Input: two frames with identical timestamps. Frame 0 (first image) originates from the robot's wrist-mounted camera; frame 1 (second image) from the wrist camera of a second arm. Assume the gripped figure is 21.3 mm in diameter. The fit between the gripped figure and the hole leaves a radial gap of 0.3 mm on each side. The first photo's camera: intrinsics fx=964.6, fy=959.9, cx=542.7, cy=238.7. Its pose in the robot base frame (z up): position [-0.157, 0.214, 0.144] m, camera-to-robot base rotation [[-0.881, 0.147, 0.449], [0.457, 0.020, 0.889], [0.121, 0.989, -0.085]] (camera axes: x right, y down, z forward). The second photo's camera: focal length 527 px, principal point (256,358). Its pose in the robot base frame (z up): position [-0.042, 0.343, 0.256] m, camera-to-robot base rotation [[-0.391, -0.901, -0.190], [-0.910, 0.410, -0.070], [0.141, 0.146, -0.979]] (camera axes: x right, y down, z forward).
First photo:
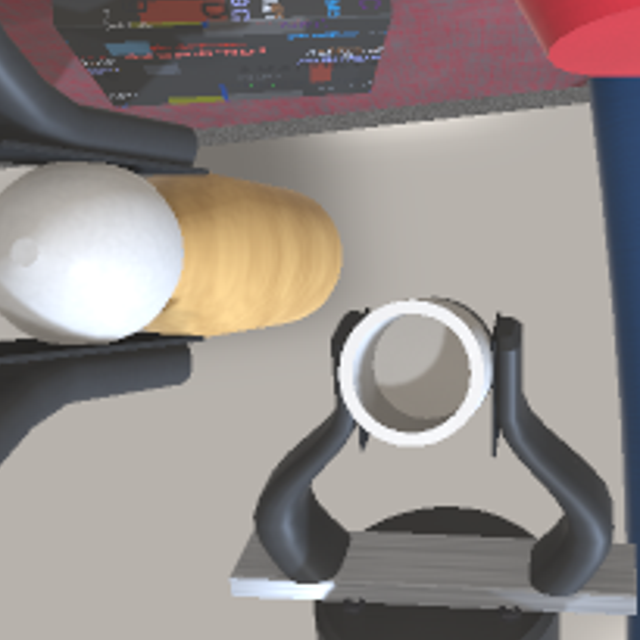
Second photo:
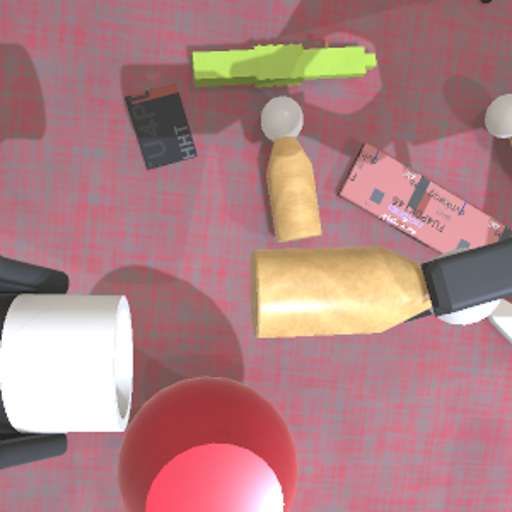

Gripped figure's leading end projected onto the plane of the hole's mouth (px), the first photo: (324,259)
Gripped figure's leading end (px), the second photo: (253,294)
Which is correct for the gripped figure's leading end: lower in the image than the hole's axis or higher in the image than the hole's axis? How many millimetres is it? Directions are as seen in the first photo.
Higher, 21.0 mm
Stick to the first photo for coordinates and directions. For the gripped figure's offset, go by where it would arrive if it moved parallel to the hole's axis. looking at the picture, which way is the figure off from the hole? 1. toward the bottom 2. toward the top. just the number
2
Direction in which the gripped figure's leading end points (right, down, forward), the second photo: [-1.00, 0.05, -0.09]
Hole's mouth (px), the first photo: (411,373)
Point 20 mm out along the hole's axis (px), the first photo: (388,385)
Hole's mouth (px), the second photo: (124,363)
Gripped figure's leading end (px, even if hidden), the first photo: (276,255)
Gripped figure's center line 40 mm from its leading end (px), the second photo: (413,288)
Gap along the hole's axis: 27.6 mm
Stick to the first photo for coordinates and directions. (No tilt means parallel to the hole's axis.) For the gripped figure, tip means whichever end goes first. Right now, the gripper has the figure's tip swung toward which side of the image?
Right
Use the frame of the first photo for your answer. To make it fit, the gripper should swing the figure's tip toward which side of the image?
Left
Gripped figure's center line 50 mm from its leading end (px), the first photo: (97,253)
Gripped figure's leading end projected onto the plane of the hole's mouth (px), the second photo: (137,292)
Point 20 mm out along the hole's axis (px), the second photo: (225,364)
